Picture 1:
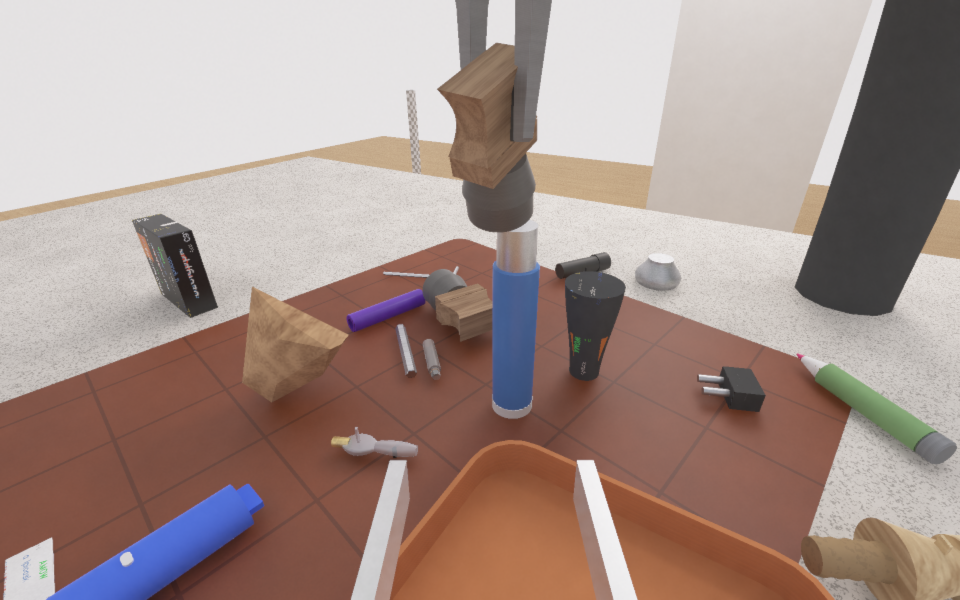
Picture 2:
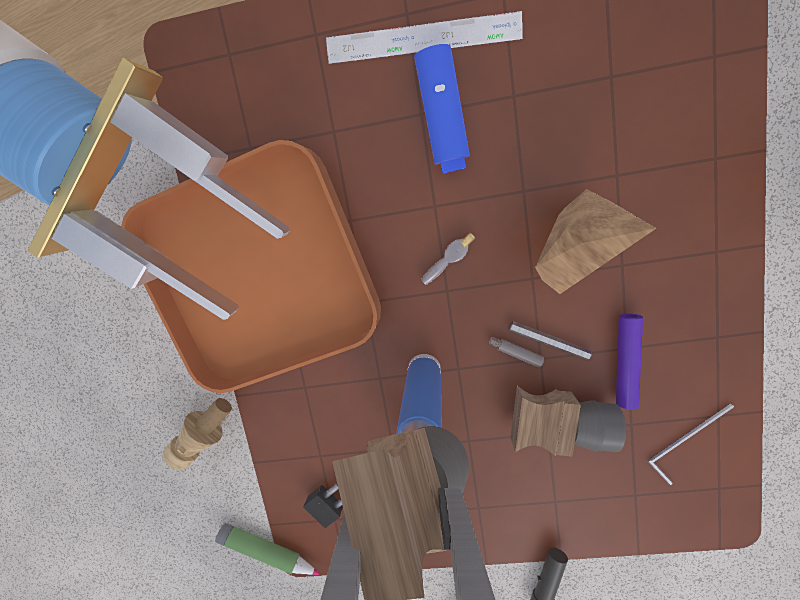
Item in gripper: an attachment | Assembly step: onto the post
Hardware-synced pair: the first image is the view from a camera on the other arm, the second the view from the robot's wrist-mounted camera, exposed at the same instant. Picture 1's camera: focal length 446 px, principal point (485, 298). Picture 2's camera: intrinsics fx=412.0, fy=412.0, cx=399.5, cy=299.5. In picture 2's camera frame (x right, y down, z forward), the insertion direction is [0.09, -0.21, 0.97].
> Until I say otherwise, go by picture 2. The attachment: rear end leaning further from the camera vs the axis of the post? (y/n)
No
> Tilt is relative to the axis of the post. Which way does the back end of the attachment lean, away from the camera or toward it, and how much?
Toward the camera, 17 degrees.
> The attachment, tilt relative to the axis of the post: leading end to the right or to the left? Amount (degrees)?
15° right
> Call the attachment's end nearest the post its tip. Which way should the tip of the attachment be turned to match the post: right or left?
Left
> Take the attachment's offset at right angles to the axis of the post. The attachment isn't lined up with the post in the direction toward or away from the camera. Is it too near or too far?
Too near
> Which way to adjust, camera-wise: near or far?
Far.
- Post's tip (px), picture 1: (517, 224)
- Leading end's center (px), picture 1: (500, 210)
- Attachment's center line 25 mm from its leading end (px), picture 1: (496, 166)
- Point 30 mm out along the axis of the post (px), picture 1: (519, 161)
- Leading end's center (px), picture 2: (433, 462)
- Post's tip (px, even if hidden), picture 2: (417, 462)
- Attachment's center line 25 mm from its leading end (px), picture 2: (417, 480)
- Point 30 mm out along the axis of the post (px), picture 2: (413, 507)
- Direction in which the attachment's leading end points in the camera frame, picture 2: [0.33, 0.09, 0.94]
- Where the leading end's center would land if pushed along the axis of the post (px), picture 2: (433, 454)
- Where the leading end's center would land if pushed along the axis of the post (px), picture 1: (500, 222)
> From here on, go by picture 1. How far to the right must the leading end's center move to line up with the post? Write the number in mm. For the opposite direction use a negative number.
+8.4
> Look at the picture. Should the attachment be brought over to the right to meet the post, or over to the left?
right
